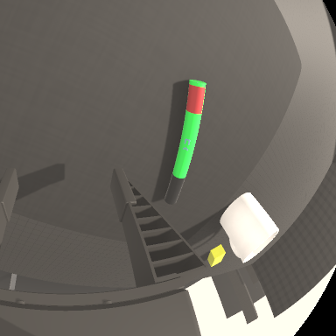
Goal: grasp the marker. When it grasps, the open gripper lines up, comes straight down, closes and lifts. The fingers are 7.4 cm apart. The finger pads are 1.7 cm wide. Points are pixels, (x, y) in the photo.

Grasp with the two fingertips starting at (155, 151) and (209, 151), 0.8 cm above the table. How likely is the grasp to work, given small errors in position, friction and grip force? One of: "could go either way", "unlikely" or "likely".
likely
